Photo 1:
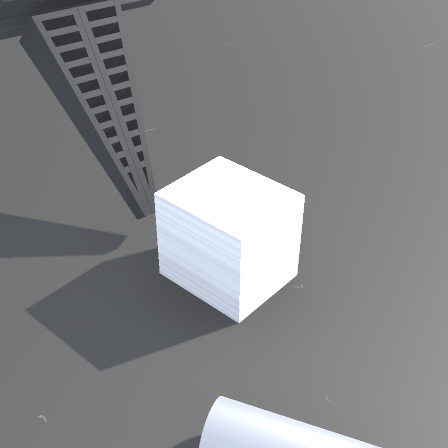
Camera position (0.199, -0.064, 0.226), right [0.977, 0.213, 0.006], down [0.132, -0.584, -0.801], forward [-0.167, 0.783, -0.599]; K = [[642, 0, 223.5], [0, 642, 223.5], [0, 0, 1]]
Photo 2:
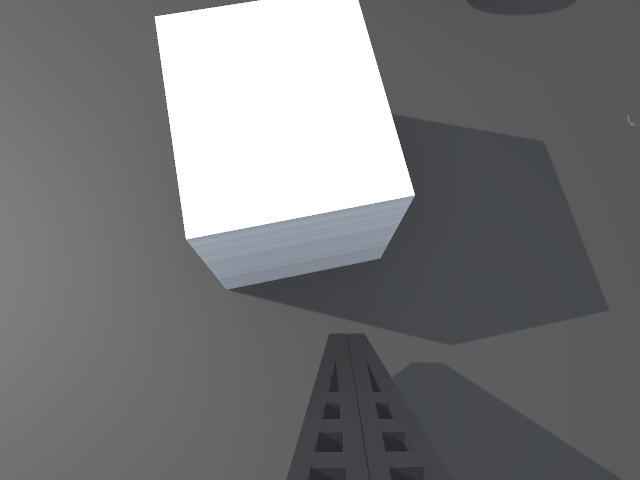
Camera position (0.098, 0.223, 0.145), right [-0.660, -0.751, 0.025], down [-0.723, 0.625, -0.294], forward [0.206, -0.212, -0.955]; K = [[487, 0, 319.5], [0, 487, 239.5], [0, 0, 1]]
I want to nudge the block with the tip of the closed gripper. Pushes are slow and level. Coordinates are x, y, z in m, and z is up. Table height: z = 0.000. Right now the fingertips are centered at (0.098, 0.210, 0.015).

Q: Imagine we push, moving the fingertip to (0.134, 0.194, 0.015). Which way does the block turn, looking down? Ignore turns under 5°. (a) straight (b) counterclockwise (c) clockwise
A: a

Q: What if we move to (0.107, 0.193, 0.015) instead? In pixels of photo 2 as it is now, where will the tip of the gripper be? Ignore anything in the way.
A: (368, 287)
